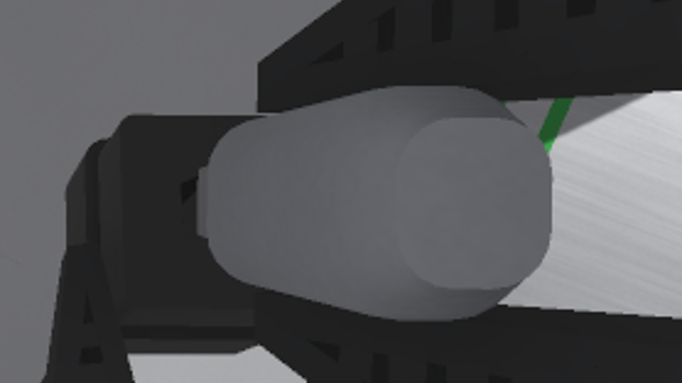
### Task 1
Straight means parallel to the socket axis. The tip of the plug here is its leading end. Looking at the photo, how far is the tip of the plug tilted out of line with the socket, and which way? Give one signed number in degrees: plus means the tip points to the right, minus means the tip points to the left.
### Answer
2°
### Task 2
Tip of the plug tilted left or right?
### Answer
Right
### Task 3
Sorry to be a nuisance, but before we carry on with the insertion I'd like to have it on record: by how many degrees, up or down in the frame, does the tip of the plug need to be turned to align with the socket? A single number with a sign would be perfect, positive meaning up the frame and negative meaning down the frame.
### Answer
-14°
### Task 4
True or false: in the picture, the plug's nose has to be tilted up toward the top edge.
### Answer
False
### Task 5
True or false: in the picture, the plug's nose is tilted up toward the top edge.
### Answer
True
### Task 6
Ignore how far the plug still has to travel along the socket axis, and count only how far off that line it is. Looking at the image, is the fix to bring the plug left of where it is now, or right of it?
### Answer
The fix is to bring it right.
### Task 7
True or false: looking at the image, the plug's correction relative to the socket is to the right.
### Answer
True
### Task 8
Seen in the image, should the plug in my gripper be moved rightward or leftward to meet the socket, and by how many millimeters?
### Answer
Rightward, 4.9 mm
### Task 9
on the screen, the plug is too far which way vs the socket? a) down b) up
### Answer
a
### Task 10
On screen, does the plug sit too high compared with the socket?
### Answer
No
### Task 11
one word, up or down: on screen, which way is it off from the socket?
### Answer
down
